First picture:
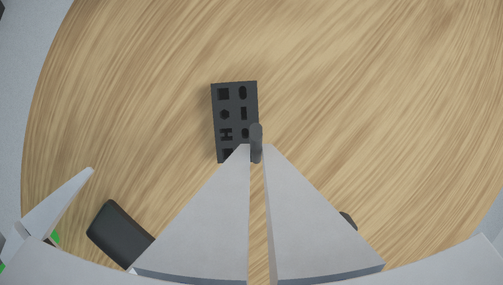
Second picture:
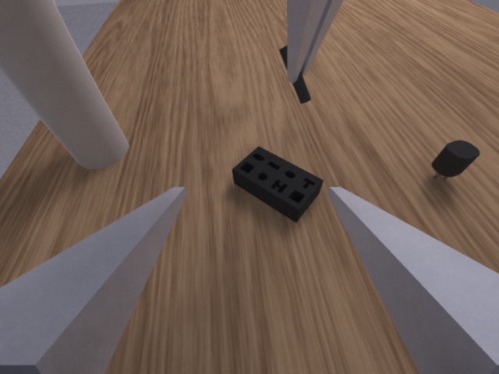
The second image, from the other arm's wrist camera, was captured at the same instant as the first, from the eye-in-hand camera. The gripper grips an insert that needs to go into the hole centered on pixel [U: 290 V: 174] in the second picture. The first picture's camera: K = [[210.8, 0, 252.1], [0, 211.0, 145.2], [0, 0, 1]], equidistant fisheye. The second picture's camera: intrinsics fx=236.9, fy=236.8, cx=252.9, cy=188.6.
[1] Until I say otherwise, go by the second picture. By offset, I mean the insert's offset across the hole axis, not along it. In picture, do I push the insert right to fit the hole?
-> No

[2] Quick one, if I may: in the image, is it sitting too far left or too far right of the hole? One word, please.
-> right

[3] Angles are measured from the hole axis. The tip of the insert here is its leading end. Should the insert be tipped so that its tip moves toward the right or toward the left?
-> Its tip should move toward the left.

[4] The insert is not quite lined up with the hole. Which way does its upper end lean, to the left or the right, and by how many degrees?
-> To the left, 31°

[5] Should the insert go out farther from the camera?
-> No

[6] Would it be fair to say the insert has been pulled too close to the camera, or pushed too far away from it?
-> pushed

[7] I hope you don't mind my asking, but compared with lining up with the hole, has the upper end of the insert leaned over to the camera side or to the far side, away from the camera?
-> Far side

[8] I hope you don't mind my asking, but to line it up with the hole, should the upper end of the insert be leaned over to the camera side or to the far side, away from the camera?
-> Camera side
